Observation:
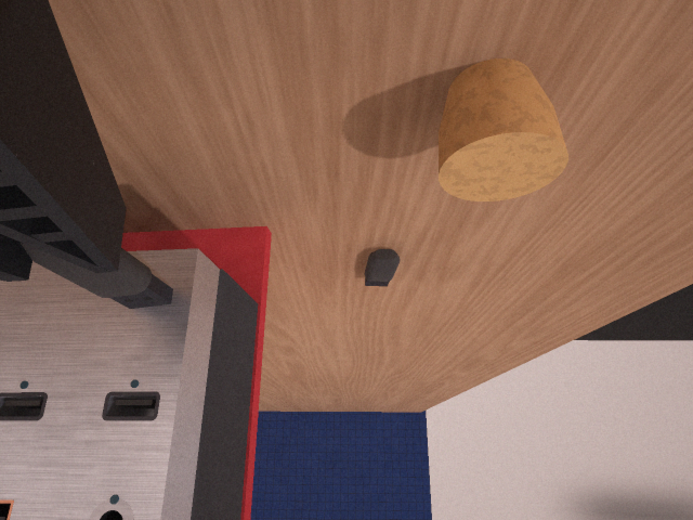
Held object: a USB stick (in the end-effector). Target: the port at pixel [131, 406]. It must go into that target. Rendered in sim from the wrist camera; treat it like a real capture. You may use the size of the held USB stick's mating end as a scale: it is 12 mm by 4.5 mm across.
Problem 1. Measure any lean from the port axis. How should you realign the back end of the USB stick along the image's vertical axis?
Tilt it down
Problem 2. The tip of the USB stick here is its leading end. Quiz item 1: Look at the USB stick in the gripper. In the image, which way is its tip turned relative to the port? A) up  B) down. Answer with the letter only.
B
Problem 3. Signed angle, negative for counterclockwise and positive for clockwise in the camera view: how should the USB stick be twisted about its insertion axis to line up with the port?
4°
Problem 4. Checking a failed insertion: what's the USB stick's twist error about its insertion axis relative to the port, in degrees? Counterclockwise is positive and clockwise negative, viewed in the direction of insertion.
4°
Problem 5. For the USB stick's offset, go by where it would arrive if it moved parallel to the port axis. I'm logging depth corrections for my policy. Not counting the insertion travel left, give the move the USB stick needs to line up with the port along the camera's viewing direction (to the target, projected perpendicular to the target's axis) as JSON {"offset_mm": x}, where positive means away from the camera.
{"offset_mm": -8.0}
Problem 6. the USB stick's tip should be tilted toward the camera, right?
no
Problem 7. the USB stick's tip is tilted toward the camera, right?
yes
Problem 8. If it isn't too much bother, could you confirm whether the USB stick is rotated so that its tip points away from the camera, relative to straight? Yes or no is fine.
No
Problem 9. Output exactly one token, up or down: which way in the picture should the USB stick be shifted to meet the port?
down
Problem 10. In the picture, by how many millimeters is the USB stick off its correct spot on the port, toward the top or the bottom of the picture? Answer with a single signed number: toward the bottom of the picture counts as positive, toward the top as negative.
-25.9 mm
